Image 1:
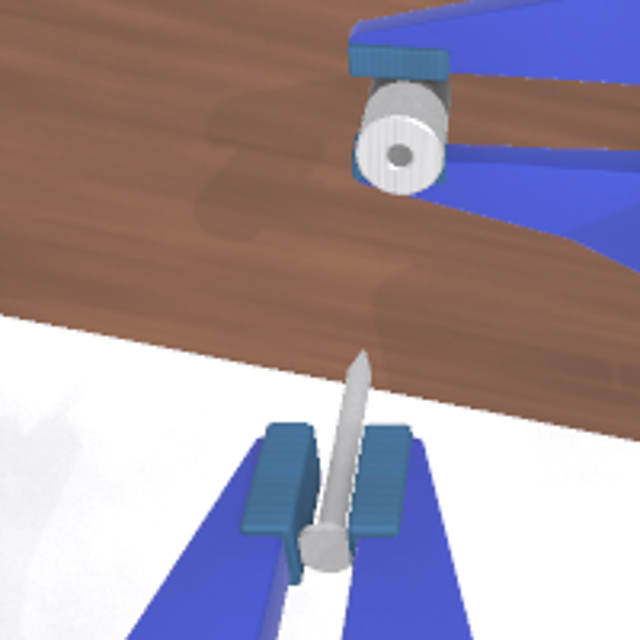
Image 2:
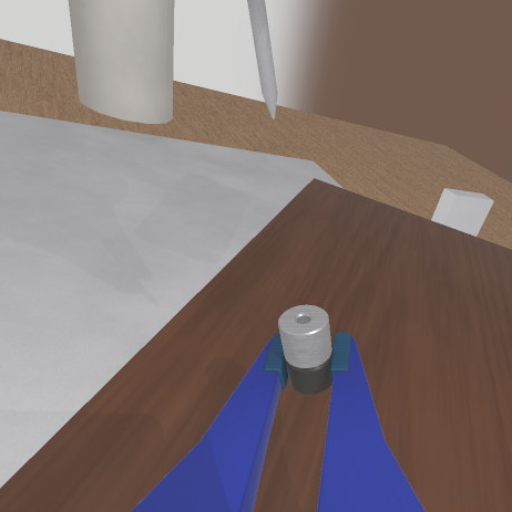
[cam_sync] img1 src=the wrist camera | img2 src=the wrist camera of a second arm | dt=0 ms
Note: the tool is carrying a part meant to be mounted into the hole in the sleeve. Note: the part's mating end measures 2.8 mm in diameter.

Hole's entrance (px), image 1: (399, 157)
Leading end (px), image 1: (363, 351)
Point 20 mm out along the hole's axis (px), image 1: (386, 227)
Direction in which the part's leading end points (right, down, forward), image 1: [0.01, -0.65, 0.76]
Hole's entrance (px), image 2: (303, 318)
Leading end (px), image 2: (273, 118)
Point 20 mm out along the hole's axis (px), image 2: (293, 251)
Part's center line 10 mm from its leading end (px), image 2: (264, 55)
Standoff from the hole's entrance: 48 mm
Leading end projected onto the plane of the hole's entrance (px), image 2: (303, 318)
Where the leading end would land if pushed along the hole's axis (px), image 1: (399, 157)
